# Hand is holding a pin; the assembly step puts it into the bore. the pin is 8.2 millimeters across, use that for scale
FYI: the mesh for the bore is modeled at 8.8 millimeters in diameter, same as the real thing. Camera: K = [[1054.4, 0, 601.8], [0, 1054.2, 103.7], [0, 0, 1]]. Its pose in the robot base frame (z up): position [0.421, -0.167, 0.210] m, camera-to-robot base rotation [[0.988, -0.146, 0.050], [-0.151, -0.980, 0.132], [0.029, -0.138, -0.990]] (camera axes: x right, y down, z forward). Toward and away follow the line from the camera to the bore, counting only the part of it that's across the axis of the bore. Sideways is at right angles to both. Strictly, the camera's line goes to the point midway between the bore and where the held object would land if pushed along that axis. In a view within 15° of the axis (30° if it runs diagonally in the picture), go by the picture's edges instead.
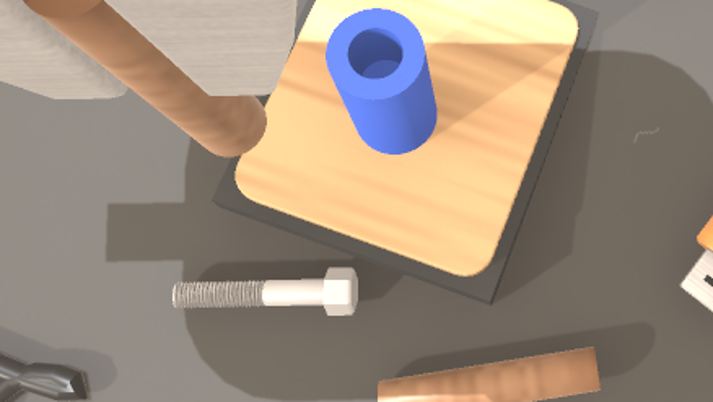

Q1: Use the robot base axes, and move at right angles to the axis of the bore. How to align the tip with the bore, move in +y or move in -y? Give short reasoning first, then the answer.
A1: Move right ≈ 21.3 mm, along [0.93, 0.35, -0.14]
Move away from the camera ≈ 14.1 mm, along [-0.36, 0.92, -0.12]
y: 21.3 × 0.35 + 14.1 × 0.92 = 20.4 mm
So: +y
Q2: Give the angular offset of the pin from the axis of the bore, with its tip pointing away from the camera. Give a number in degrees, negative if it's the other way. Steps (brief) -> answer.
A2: If it were straight, the pin would be seen about 22° from end-on
It's seen about 26° from end-on
Its tail end leans 26 - 22 = 4° away from the camera, so its tip points towards the camera
So: -4
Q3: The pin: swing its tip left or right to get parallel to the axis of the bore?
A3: left
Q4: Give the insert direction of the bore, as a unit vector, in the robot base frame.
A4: [-0.08, -0.16, -0.98]
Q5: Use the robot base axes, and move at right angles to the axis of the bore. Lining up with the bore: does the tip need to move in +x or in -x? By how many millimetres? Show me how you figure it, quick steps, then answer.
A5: Move right ≈ 21.3 mm, along [0.93, 0.35, -0.14]
Move away from the camera ≈ 14.1 mm, along [-0.36, 0.92, -0.12]
x: 21.3 × 0.93 + 14.1 × -0.36 = 14.7 mm
So: 14.7 mm +x
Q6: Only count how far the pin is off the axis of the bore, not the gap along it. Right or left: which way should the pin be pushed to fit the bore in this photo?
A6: It should be pushed to the right.
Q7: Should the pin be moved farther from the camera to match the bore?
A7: Yes
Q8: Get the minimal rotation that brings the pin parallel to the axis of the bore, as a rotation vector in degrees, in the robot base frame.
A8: [2, 5, -1]
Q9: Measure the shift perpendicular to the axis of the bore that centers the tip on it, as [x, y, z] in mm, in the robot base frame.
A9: [14.7, 20.5, -4.5]
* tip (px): (232, 124)
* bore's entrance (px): (375, 53)
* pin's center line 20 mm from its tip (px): (166, 63)
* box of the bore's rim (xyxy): [347, 27, 403, 79]
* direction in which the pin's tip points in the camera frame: [0.00, 0.32, 0.95]
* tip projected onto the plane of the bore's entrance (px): (290, 191)
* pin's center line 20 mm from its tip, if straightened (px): (184, 68)
